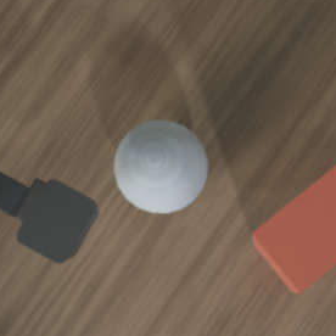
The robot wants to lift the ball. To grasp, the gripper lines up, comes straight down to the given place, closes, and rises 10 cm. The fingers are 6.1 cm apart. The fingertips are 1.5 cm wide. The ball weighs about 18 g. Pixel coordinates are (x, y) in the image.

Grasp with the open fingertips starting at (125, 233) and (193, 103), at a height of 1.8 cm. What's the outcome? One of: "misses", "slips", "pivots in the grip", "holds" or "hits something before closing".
holds
